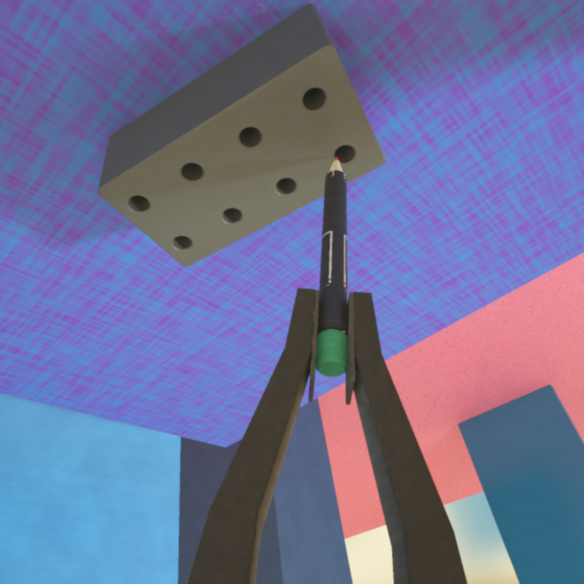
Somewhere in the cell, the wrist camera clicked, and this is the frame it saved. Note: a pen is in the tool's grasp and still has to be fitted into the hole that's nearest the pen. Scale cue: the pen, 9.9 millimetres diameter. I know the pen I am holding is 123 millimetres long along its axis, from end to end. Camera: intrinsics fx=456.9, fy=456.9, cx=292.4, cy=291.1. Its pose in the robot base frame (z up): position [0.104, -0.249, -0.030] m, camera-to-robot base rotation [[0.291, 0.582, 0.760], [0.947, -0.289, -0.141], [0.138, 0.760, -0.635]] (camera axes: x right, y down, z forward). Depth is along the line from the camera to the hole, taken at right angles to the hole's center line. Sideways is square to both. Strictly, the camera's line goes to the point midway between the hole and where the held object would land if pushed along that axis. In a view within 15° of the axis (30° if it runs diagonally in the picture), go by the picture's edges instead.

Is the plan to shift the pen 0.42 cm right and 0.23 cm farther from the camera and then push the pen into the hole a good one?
Not yet. Tilt the pen's tail end 10.0° right and 8.5° farther from the camera, pivoting on its leading end. Then make that move, and guide it straight in.

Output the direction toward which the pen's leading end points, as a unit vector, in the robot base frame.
[0.13, 0.18, -0.97]

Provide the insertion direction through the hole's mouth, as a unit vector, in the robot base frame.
[0.00, 0.00, -1.00]

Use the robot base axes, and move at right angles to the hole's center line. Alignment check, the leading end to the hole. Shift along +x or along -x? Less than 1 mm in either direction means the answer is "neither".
+x

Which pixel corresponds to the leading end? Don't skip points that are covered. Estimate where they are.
x=336, y=157

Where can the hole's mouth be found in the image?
x=344, y=155

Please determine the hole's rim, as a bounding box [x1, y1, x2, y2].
[334, 145, 355, 164]

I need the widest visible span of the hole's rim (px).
22 px

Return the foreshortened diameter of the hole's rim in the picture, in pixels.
17 px

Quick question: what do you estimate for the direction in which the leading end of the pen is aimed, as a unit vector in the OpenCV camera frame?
[0.08, -0.72, 0.69]

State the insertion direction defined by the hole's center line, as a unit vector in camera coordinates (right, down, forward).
[-0.14, -0.76, 0.63]

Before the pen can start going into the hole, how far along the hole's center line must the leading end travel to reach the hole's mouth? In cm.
0.23 cm

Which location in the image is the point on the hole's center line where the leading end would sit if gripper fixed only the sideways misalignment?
x=345, y=157

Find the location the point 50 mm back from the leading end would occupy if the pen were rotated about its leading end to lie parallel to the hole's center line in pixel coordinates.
x=360, y=226

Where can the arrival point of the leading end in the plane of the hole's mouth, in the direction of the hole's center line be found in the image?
x=335, y=154

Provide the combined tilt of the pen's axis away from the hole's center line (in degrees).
13.1°
